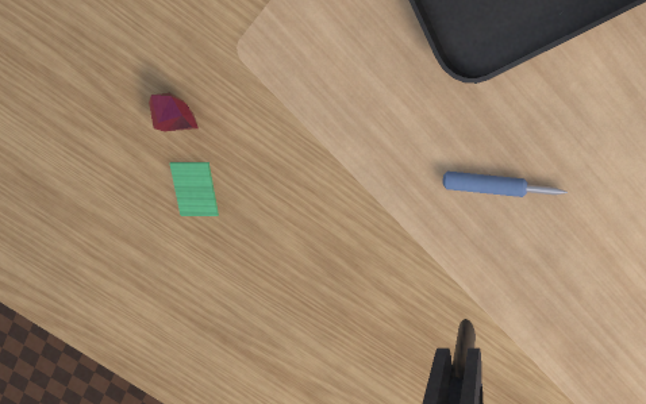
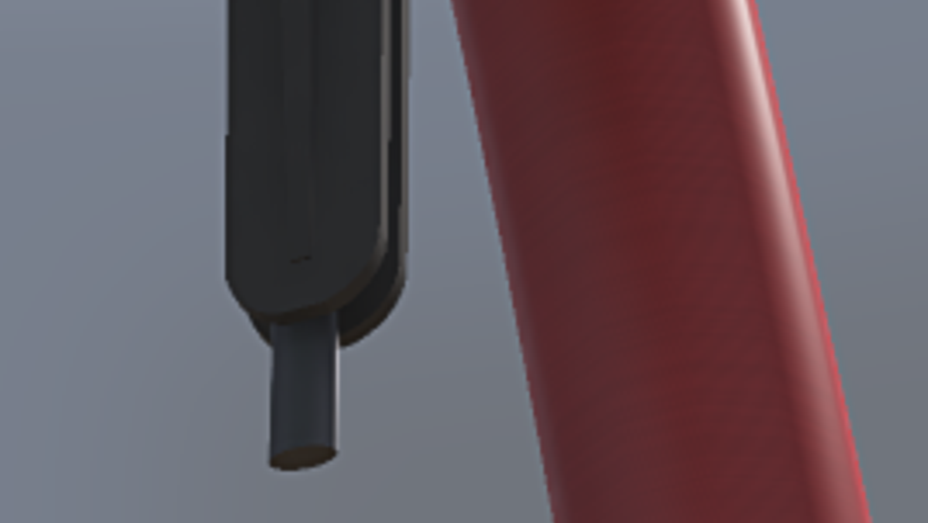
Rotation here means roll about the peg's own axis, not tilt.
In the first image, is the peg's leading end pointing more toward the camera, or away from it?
Away
